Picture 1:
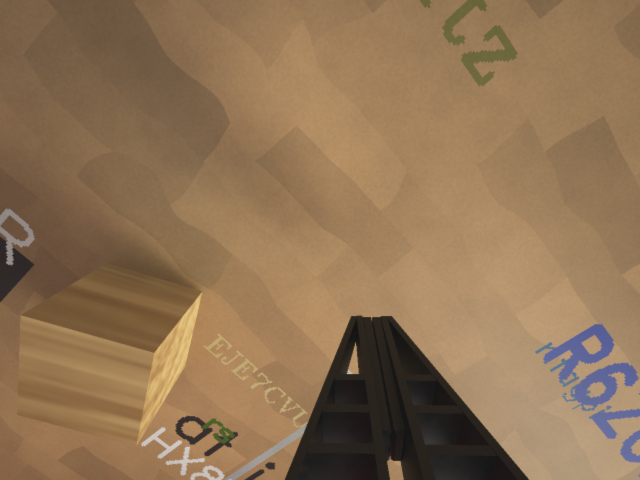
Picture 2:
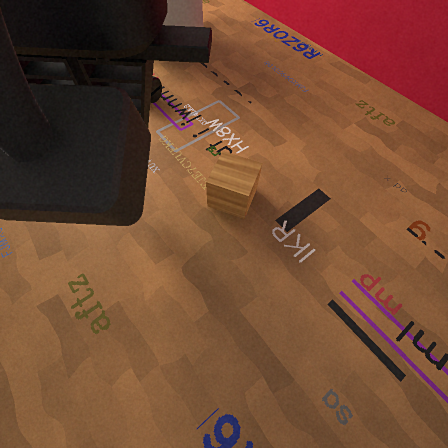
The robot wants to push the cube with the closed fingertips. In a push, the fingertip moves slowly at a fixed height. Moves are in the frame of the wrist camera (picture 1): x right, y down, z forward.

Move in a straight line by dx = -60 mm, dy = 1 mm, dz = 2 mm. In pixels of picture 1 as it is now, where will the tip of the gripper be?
[140, 328]

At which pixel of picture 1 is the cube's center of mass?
[120, 346]

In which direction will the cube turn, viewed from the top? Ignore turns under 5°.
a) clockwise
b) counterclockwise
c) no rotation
b
